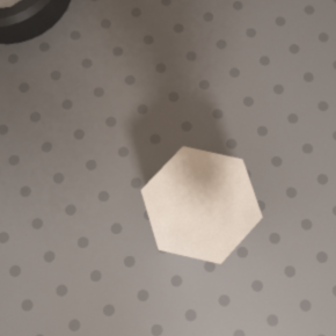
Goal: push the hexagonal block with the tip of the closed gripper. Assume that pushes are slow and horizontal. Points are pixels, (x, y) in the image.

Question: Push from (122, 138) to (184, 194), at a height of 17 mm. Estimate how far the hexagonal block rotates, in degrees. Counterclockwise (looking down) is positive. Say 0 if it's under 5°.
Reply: 0
